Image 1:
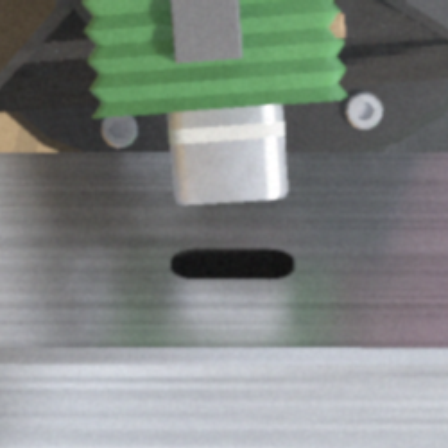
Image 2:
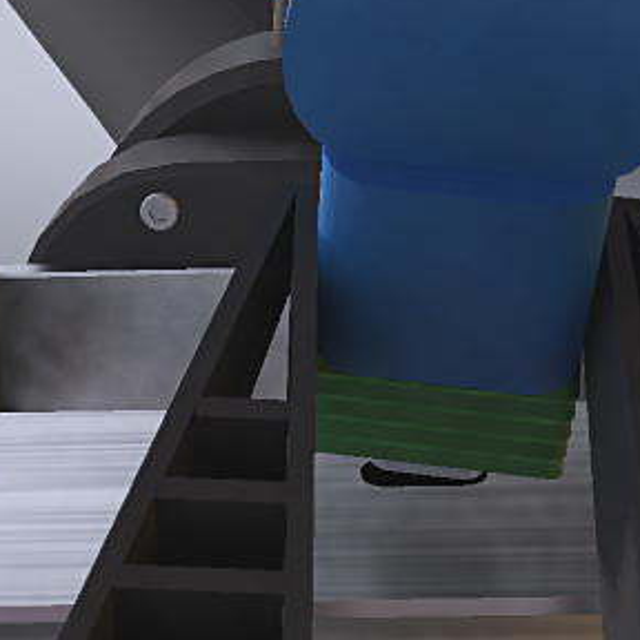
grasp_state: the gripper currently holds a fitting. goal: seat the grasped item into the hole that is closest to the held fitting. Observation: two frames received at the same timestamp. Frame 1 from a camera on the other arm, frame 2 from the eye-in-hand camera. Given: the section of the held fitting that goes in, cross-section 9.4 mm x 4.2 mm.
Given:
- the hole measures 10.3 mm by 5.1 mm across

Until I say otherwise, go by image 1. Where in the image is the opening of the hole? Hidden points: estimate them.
(232, 263)
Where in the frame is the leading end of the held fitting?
(231, 200)
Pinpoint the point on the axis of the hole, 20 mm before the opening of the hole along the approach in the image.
(232, 31)
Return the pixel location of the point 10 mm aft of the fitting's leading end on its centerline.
(222, 75)
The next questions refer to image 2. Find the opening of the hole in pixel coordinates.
(424, 471)
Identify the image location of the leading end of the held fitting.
(427, 455)
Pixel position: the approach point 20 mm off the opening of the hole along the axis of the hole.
(422, 240)
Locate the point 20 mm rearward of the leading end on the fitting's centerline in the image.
(451, 276)
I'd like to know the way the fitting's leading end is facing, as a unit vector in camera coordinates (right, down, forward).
[-0.03, 0.66, 0.75]
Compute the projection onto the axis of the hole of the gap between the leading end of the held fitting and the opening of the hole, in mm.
3.6
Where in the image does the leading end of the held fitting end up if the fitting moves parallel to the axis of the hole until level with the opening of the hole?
(427, 496)
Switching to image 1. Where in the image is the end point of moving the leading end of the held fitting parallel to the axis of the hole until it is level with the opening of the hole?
(231, 238)
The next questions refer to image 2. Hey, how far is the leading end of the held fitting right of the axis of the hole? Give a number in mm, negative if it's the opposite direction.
0.3
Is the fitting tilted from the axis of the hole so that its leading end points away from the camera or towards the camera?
Away
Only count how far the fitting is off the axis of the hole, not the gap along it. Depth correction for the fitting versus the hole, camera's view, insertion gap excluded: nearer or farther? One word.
farther
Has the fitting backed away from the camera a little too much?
No
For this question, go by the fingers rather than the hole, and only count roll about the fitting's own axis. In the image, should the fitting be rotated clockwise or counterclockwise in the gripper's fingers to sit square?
counterclockwise
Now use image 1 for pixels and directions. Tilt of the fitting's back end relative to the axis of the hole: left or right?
Left
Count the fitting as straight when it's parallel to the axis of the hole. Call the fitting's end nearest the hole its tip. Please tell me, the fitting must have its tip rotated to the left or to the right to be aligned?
To the left.
